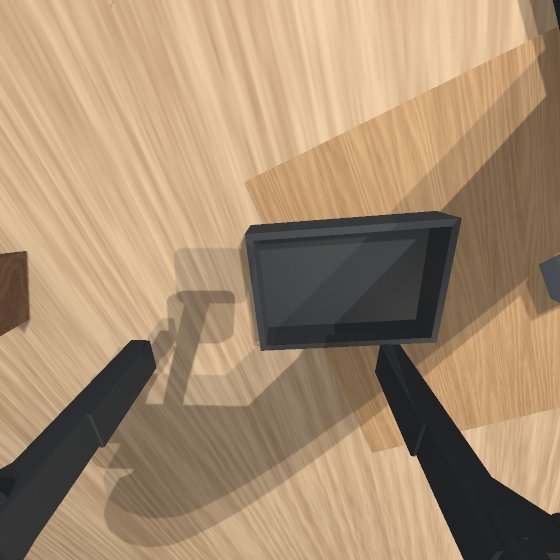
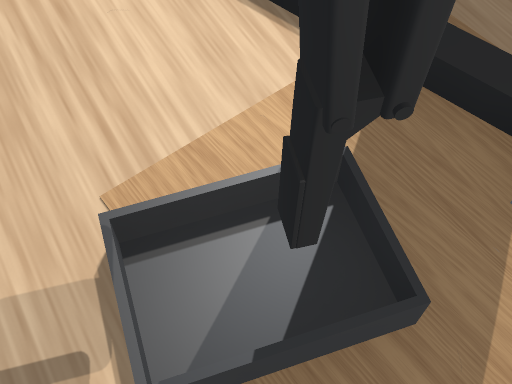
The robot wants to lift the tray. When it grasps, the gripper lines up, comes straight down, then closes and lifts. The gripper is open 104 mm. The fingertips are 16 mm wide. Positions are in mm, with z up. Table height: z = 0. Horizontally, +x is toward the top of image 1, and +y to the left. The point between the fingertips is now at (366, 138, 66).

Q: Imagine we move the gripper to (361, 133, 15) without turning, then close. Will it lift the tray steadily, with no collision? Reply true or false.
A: true

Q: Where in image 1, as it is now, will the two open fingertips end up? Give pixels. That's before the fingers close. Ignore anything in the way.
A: (199, 308) and (358, 310)

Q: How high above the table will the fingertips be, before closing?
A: 15 mm
